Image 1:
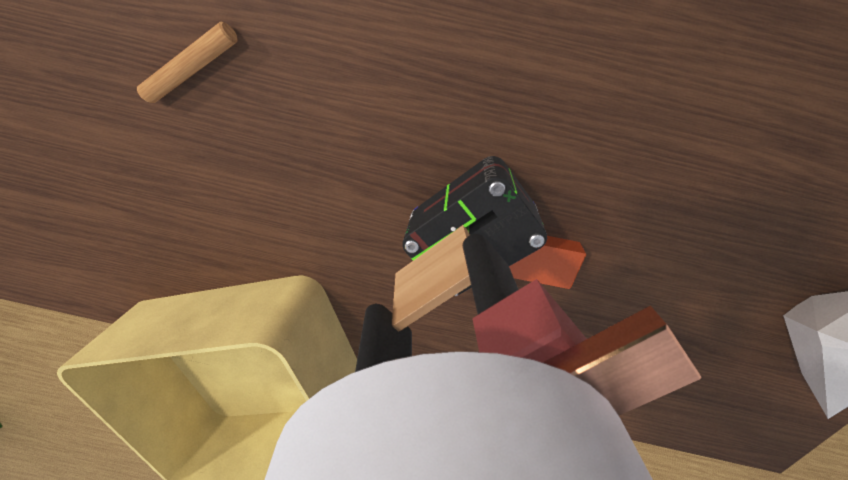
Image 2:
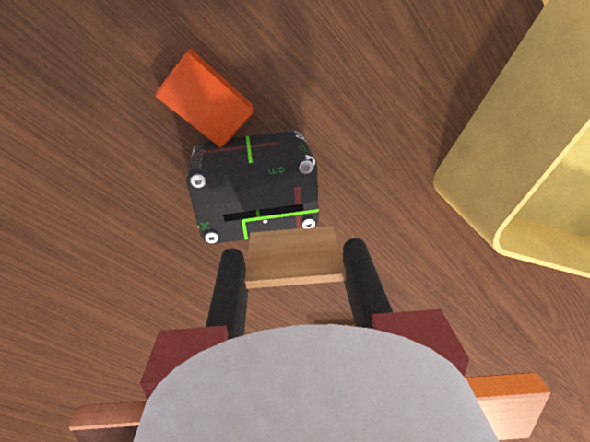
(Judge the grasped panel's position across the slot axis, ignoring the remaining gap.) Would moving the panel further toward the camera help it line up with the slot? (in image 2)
Yes
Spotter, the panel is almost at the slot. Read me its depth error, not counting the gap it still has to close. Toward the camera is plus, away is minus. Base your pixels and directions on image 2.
-6.7 mm
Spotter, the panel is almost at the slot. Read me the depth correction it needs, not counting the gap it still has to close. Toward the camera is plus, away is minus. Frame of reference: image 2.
+6.7 mm
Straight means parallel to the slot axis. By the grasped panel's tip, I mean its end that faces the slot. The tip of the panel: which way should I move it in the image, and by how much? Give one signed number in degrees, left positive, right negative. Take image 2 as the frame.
5°
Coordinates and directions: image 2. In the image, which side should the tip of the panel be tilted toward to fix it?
Left
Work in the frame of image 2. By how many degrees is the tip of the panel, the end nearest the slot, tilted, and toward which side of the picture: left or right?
5° to the right
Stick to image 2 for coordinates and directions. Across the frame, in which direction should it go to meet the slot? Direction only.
left
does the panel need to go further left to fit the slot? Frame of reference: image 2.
yes
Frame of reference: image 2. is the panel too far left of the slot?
no
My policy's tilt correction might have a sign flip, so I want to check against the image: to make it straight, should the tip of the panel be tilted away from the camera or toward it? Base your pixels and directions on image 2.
The tip should be tilted toward the camera.
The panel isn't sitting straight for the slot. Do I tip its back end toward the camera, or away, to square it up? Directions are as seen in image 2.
Away
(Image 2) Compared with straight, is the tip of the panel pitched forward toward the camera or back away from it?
The tip is pitched back away from the camera.
